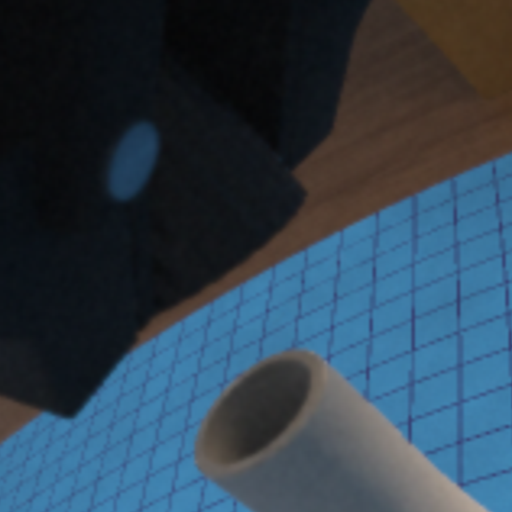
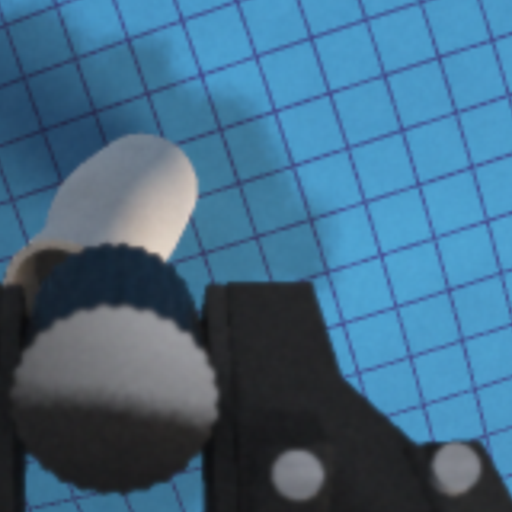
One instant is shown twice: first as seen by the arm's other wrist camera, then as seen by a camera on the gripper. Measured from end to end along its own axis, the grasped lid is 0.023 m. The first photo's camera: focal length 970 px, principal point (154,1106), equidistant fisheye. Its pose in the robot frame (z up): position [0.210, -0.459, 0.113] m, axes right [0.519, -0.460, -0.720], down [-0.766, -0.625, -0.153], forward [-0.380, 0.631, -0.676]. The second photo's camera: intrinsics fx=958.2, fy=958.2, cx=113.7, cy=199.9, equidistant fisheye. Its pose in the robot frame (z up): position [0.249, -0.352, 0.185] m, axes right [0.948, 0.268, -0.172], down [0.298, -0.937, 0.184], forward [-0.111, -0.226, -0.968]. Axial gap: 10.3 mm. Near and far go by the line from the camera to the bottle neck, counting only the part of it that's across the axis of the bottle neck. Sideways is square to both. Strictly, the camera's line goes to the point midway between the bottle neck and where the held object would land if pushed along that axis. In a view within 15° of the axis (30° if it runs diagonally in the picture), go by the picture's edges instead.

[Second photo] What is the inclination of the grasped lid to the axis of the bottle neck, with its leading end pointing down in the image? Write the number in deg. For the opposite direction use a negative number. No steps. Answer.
0
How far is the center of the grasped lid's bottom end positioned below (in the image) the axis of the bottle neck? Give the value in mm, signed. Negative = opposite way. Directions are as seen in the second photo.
0.1
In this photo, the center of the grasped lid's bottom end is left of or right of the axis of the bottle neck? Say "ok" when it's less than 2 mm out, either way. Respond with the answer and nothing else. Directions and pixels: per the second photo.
right
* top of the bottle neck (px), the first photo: (255,410)
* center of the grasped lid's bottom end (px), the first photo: (205,252)
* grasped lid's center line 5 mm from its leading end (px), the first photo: (161,207)
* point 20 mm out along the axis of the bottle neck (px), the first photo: (53,262)
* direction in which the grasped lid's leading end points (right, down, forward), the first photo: [0.64, 0.30, 0.70]
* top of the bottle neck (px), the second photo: (55,292)
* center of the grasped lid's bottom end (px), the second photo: (114,322)
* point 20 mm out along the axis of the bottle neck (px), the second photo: (11,345)
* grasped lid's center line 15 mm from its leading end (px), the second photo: (114,371)
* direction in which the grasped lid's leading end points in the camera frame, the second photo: [0.00, -0.19, 0.98]
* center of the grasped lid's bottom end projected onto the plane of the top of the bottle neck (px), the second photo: (128,296)
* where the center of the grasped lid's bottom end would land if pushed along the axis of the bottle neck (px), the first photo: (295,329)
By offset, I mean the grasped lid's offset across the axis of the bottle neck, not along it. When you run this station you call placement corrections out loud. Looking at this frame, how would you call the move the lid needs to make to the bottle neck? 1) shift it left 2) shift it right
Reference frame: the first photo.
1
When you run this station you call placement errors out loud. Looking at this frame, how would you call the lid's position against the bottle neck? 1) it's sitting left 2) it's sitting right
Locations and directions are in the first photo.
2
